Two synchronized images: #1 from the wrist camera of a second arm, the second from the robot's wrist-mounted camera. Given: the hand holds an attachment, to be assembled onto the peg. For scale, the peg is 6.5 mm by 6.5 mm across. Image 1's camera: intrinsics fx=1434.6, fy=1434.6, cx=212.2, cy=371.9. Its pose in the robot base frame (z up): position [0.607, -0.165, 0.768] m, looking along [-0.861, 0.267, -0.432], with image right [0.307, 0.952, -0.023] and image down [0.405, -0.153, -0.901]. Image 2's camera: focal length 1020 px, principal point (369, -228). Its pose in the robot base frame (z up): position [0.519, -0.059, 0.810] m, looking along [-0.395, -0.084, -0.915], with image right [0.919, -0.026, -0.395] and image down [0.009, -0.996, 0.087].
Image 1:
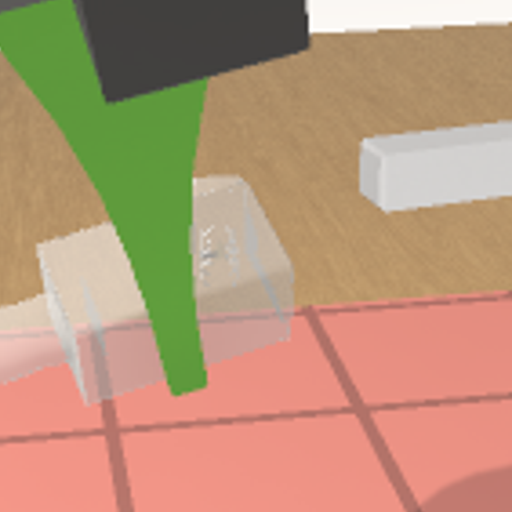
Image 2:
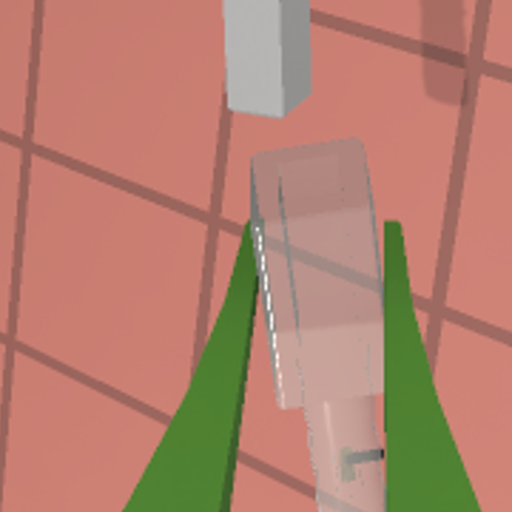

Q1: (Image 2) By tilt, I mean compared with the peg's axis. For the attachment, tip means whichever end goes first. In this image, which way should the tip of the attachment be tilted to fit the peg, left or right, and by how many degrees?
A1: Right, 5 degrees

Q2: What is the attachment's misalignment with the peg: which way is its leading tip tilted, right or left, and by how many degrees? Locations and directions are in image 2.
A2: Left, 5 degrees

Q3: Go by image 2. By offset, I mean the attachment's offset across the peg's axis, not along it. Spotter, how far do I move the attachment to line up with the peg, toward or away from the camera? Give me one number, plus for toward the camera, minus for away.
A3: +7.3 mm

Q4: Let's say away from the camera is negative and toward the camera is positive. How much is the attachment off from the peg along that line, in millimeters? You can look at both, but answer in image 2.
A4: -7.3 mm

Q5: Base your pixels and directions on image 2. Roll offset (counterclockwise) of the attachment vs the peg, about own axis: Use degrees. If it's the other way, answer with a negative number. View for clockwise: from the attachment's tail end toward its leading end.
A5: -29

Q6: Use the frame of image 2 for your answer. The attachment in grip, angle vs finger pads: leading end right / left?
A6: left

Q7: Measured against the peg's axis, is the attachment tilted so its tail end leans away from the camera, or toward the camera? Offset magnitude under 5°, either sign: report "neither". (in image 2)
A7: away

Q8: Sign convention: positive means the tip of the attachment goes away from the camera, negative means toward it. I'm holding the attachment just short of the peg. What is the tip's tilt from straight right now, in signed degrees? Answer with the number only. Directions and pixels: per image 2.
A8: -9

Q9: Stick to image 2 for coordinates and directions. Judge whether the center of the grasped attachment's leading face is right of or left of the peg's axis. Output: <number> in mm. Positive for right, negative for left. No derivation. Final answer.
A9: 3.9

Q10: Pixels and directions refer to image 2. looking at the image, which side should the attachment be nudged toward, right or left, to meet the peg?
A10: left
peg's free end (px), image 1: (369, 175)
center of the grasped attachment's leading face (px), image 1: (269, 259)
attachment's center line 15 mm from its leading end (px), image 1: (141, 300)
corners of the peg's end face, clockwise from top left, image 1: (360, 144), (380, 158), (379, 206), (359, 191)
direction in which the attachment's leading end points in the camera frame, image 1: [0.93, -0.31, 0.19]
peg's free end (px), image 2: (270, 105)
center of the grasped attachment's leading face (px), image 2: (309, 177)
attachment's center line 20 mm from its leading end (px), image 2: (328, 325)
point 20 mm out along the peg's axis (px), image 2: (277, 286)
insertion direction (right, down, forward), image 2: [-0.03, -1.00, -0.08]
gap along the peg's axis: 11.8 mm
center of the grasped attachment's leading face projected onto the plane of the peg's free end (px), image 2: (306, 76)
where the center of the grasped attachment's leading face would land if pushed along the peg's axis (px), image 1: (368, 246)
